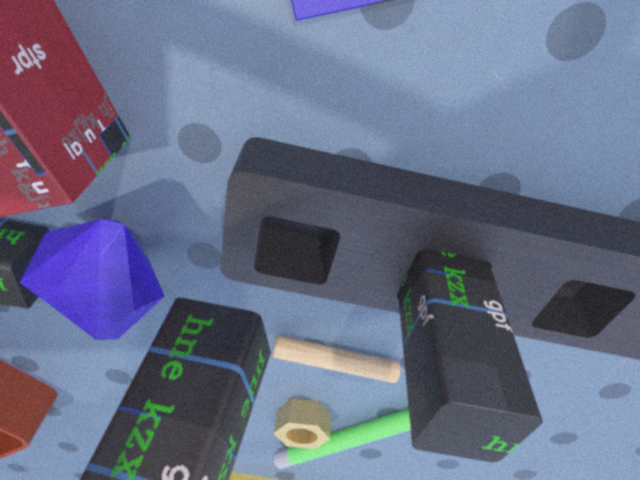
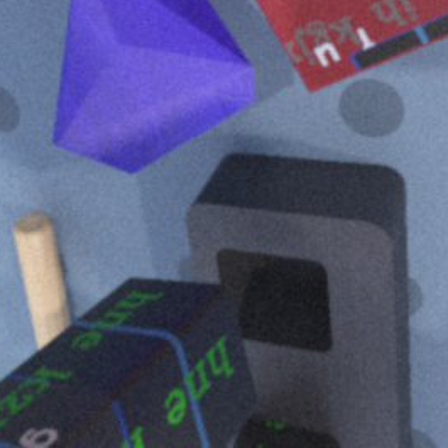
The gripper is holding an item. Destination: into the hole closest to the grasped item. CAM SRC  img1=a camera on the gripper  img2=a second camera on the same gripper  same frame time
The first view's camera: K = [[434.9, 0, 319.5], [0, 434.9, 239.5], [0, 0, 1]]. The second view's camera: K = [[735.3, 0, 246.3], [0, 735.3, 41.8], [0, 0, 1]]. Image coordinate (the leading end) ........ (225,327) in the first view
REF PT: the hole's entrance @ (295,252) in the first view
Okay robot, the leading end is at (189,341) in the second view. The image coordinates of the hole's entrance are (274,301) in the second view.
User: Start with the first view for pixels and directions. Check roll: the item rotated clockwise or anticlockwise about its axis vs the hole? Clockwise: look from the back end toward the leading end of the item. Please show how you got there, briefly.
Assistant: Across its leading end, its midline runs from (185,319) to (267,335)
Matched to the hole, that would run from (183,314) to (267,339)
So it's rolled about 12° anticlockwise
Answer: anticlockwise

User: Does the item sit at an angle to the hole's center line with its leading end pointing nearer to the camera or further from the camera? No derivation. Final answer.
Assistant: nearer

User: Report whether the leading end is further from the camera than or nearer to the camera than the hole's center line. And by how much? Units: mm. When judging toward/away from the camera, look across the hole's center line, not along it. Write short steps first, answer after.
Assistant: The first view: leading end at (225,327), hole at (295,252)
The second view: leading end at (189,341), hole at (274,301)
Let g be the gap along the axis, d the offset away from the first view's camera, and s the offset to the right in the first view
s ≈ -14.6 mm
In the first view it looks 22.6 mm out along the axis: 0.67 g + 0.74 d + 0.06 s = 22.6
In the second view it looks -10.6 mm across the axis (right is positive): -0.94 d + 0.35 s = -10.6
Solving: g = 28.6 mm, d = 5.8 mm
Answer: 5.8 mm further

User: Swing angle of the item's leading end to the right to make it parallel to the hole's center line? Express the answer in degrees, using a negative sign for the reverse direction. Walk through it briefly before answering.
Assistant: Leading end at (225,327)
30 mm back along its center line: (176,444)
If it were straight, that would be at (192,438)
The difference has a component of 16.5 px to the left
At about 4.66 px/mm, that's 16.5 / 4.66 = 3.5 mm
Its back end leans asin(3.5 / 30) = 7° that way, so its leading end points to the right
Answer: -7

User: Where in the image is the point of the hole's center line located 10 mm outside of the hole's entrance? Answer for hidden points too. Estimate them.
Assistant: (291,275)

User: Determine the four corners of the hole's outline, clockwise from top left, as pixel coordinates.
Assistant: (261,214), (342,231), (325,286), (252,272)

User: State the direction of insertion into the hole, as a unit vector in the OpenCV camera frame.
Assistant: [0.07, -0.64, 0.77]

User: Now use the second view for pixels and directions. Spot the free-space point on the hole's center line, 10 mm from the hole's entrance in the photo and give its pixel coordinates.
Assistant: (259,335)

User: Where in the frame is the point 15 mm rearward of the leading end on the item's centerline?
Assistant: (134,397)

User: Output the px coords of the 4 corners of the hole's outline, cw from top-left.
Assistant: (214,247), (326,261), (333,355), (226,336)

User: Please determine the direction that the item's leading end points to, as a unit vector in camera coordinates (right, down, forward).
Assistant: [0.51, -0.25, 0.83]

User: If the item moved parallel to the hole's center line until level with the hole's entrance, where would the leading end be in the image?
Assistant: (242,240)

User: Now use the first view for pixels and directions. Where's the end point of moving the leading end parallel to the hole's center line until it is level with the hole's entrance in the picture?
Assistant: (246,255)
